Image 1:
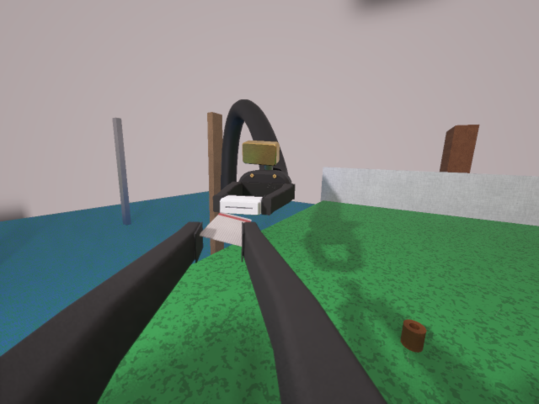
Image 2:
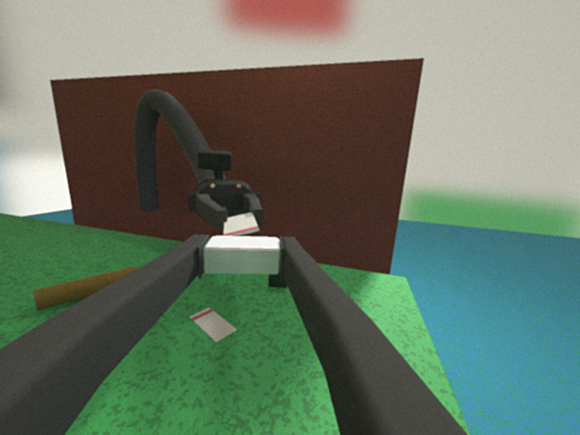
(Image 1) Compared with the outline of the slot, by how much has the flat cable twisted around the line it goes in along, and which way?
Clockwise, 14°.
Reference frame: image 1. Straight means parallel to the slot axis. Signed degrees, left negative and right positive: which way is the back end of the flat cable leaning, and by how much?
+9°
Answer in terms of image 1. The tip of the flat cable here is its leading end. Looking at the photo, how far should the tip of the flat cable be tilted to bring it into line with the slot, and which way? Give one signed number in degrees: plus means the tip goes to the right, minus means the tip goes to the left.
9°
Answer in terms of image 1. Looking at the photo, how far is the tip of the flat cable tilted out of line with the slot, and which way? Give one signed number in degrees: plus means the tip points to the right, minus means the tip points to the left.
-9°
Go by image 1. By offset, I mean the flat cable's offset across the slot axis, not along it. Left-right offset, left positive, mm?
-5.5 mm
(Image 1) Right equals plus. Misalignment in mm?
5.5 mm
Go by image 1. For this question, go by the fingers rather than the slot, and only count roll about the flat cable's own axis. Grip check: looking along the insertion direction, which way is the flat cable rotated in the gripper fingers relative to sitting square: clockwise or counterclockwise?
Clockwise
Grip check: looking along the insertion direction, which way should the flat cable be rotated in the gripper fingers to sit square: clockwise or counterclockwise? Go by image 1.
Counterclockwise
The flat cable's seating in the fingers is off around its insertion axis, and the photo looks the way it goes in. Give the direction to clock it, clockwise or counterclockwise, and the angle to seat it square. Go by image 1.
counterclockwise, 13°
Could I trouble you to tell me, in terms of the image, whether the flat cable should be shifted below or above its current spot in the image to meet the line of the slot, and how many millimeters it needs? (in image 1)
Above, 1.3 mm
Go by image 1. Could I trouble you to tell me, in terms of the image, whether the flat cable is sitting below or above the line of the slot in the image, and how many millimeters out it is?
Below, 1.3 mm
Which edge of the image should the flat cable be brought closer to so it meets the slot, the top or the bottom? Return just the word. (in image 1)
top
